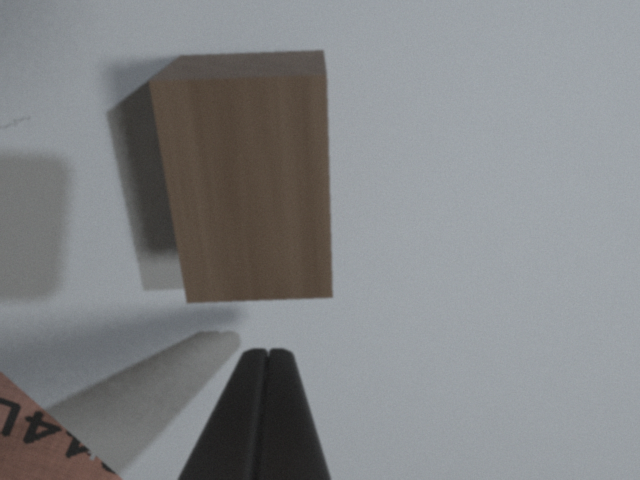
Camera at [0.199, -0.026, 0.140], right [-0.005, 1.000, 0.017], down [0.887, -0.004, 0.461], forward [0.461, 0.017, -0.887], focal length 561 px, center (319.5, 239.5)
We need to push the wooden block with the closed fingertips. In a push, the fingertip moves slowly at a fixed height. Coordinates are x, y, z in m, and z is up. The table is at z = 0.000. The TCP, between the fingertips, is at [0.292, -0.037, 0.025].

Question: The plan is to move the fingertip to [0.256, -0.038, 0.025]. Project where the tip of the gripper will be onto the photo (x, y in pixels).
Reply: [258, 231]

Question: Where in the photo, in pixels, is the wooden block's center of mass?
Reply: [255, 175]

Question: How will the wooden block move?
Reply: It slides along with almost no turn.
